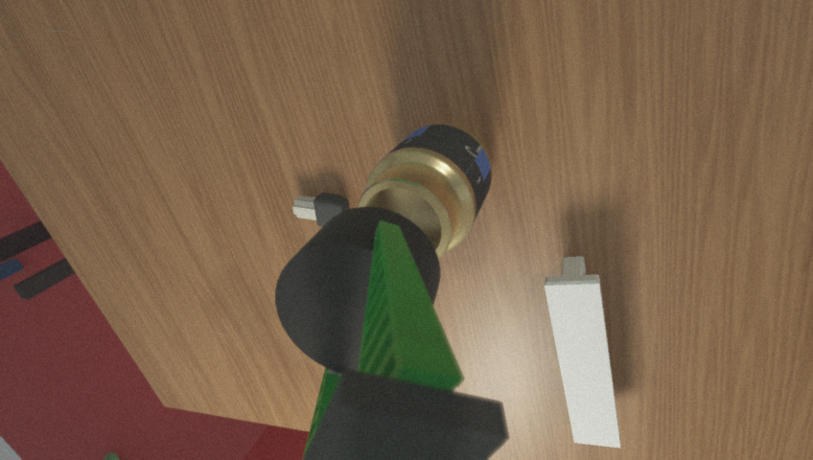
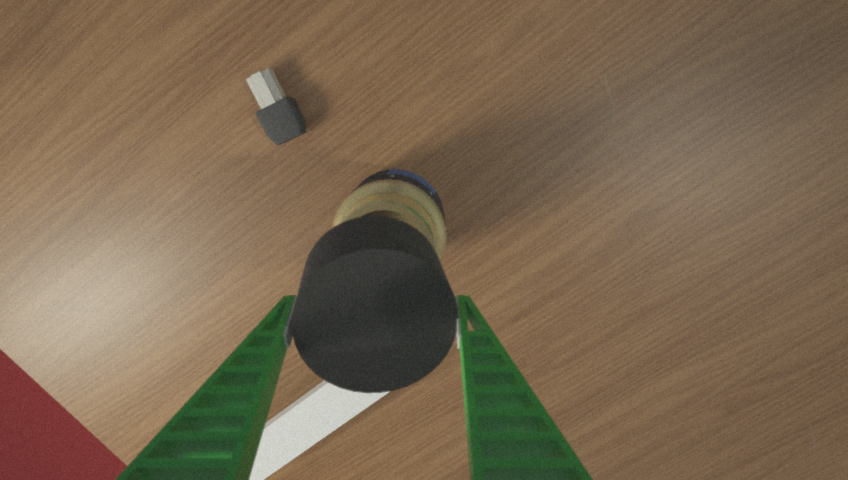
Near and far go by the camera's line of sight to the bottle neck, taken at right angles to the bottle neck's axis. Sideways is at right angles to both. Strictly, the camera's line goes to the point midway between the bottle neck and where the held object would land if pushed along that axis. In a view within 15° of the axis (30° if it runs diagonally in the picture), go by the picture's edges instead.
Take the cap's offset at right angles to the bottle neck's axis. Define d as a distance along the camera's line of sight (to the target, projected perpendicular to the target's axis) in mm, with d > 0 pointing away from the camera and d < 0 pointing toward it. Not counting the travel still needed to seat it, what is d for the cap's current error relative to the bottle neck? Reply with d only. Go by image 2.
1.6

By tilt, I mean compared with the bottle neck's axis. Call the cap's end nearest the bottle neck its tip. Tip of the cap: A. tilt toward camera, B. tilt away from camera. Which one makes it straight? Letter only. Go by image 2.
B

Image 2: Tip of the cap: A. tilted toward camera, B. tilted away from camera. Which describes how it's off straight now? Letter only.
A

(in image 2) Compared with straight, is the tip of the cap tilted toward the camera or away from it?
The tip is tilted 2° toward the camera.

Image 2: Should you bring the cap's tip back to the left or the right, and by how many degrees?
The right, 10°

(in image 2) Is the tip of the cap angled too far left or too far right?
Too far left

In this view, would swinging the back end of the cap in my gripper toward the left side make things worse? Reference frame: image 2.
No
